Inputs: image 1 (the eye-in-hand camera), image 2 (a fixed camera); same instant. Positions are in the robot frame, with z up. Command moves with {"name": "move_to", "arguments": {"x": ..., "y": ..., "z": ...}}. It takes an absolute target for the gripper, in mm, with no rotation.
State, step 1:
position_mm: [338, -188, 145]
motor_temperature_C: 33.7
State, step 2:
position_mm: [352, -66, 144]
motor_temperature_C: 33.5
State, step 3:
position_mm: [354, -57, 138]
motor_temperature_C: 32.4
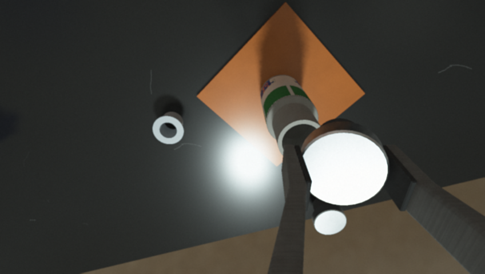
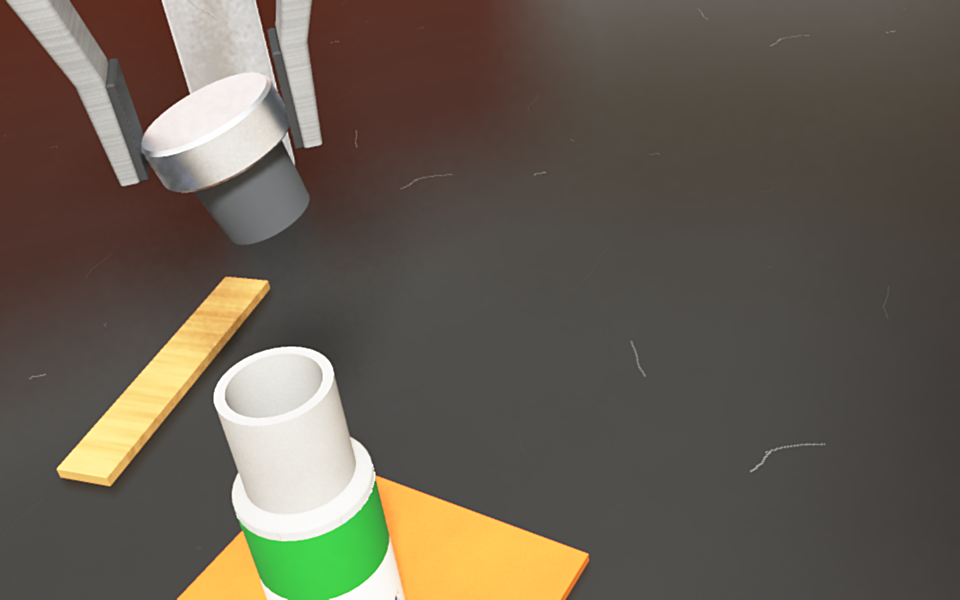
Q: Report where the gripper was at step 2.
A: [352, -66, 144]
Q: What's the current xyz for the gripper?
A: [354, -57, 138]
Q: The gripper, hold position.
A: {"name": "move_to", "arguments": {"x": 354, "y": -57, "z": 138}}
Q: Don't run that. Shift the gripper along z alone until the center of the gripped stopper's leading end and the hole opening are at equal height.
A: {"name": "move_to", "arguments": {"x": 354, "y": -57, "z": 96}}
